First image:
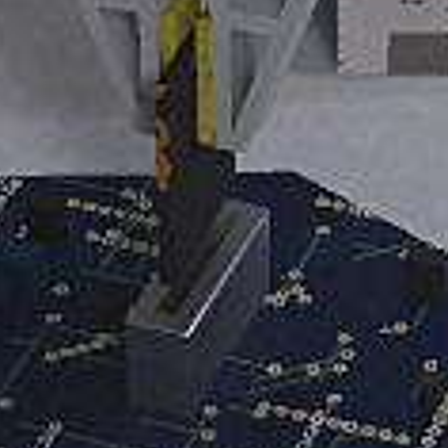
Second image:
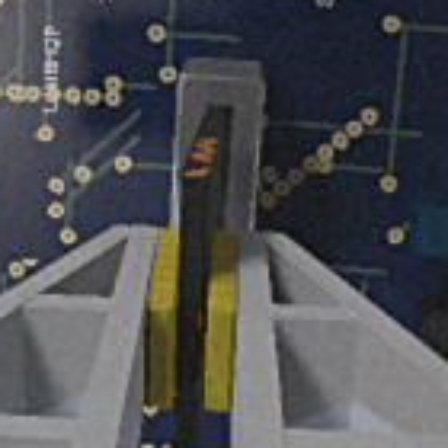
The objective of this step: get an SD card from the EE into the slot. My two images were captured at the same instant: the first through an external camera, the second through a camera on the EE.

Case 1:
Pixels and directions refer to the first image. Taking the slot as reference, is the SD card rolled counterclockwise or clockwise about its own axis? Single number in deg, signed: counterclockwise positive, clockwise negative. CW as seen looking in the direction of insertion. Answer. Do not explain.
1

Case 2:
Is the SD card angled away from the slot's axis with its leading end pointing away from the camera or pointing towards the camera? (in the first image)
away

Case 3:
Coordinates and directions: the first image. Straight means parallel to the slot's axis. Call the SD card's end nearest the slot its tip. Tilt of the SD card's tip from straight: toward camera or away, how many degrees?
Away, 3°
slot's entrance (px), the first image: (198, 262)
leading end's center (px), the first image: (198, 233)
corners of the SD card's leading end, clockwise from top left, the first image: (221, 181), (236, 184), (175, 288), (160, 285)
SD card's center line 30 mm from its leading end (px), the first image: (195, 47)
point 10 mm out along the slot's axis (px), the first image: (197, 200)
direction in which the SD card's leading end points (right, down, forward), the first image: [-0.03, 0.72, 0.69]
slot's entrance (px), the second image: (212, 213)
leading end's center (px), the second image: (208, 223)
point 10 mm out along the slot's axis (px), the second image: (209, 240)
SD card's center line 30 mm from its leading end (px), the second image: (190, 311)
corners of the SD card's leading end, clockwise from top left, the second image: (203, 113), (223, 114), (213, 328), (194, 327)
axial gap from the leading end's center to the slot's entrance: 4.9 mm
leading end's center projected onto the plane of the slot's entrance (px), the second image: (210, 211)
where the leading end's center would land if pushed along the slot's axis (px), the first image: (199, 263)

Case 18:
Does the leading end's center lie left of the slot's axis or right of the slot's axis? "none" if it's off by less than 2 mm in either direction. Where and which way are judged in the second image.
none
